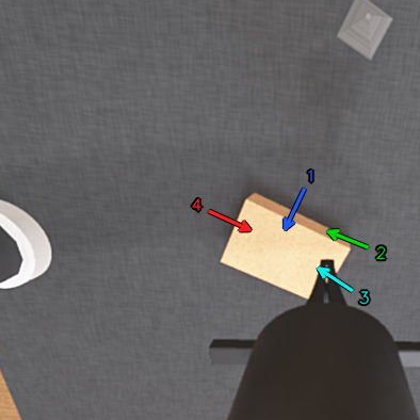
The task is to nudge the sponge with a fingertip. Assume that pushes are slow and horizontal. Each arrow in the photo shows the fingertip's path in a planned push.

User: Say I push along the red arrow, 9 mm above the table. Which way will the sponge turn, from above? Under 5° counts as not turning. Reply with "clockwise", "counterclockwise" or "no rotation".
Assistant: no rotation
